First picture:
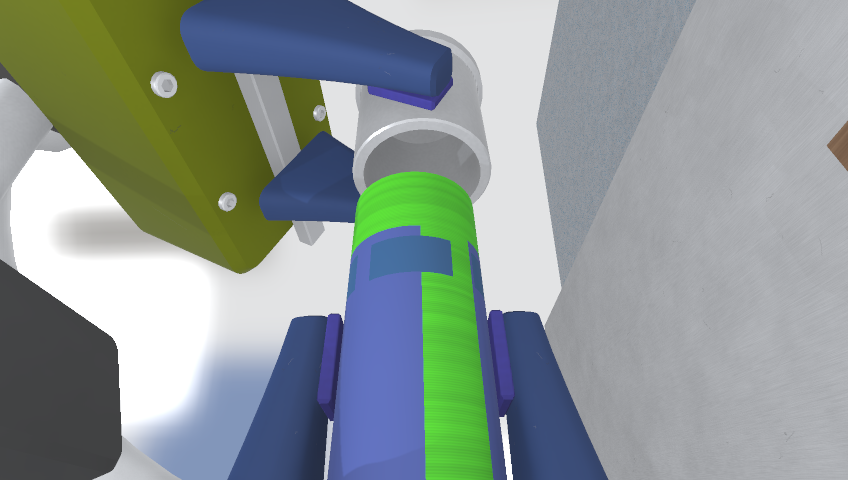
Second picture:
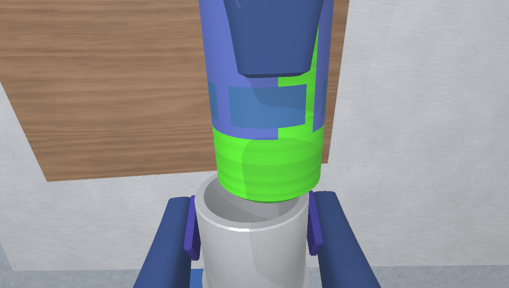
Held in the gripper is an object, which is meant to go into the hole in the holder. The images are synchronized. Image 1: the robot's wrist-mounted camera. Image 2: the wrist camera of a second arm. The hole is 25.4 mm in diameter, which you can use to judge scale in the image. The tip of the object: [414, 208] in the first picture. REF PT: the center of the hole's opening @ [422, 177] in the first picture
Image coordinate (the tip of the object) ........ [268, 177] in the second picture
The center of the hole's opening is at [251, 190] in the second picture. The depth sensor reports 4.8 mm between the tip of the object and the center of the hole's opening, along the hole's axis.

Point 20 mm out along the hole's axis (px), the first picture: [425, 251]
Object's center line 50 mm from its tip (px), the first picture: [417, 461]
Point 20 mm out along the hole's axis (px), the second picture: [248, 118]
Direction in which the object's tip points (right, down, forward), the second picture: [0.04, 0.91, 0.40]
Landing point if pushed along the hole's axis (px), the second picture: [268, 193]
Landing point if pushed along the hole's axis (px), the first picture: [414, 192]
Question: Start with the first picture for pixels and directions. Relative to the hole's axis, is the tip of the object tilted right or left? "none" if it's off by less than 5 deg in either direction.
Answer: none
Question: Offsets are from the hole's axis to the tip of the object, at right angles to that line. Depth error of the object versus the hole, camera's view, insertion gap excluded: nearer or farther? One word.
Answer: farther
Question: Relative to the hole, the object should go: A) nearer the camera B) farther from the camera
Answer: A
